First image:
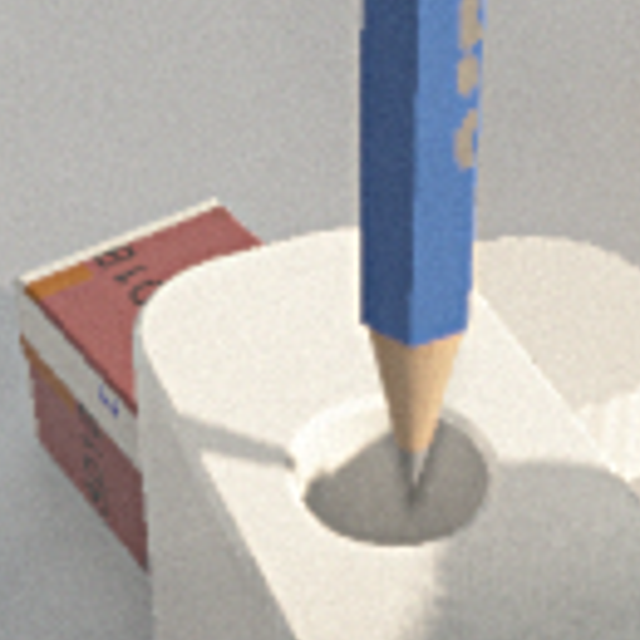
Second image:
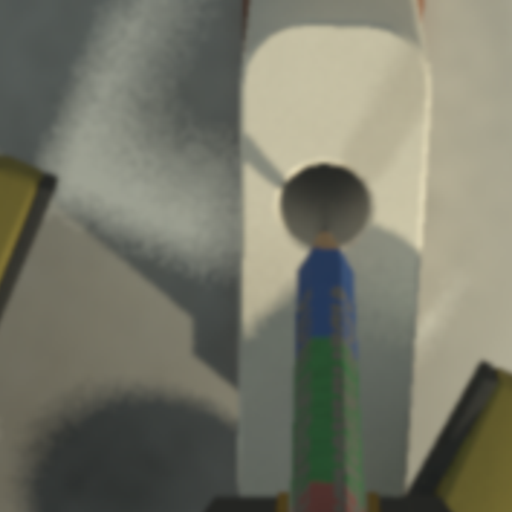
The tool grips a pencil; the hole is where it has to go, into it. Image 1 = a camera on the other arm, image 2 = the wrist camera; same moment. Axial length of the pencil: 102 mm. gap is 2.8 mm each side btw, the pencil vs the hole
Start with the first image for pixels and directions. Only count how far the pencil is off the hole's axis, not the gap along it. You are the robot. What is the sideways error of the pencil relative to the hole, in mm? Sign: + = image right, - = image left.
+1.3 mm
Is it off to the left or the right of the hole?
right
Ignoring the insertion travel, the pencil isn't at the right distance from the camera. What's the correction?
Move it farther from the camera.
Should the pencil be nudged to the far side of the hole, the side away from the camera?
Yes
